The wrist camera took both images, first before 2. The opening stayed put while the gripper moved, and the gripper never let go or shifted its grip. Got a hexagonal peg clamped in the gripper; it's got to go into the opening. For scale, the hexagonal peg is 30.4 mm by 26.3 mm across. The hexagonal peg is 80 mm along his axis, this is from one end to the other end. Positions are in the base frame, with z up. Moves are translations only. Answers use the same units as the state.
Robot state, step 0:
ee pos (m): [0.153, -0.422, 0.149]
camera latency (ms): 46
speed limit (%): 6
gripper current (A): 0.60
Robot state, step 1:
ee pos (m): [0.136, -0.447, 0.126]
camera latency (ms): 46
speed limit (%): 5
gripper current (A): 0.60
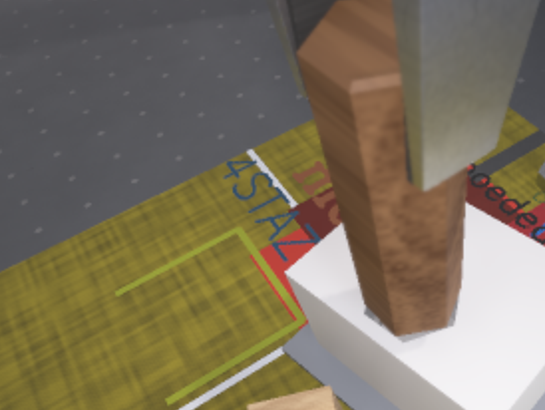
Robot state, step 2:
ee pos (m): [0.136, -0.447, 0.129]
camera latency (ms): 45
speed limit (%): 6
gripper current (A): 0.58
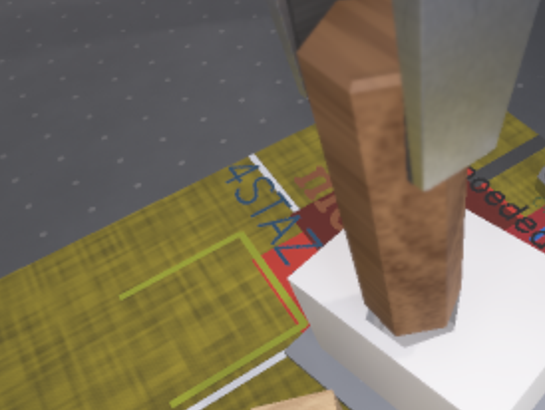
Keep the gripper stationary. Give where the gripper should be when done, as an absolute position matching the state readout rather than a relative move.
[0.136, -0.447, 0.129]

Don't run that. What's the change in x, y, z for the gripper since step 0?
[-0.017, -0.025, -0.020]
